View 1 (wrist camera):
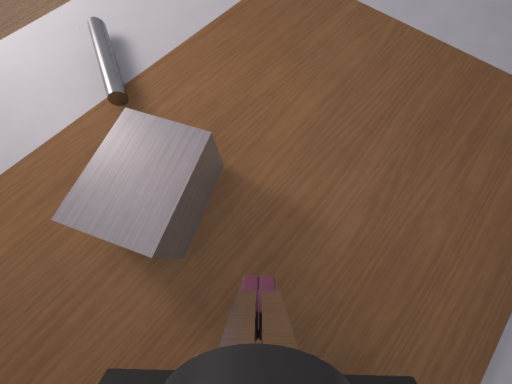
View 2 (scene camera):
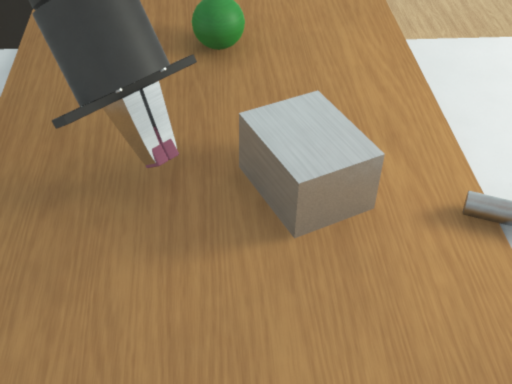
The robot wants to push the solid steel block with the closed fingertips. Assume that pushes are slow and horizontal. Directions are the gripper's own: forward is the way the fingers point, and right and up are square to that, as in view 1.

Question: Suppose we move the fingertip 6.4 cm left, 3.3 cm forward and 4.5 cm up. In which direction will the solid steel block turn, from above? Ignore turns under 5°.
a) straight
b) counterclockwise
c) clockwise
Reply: a

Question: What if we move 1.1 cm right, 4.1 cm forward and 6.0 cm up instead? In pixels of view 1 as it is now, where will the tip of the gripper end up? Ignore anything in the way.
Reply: [276, 171]
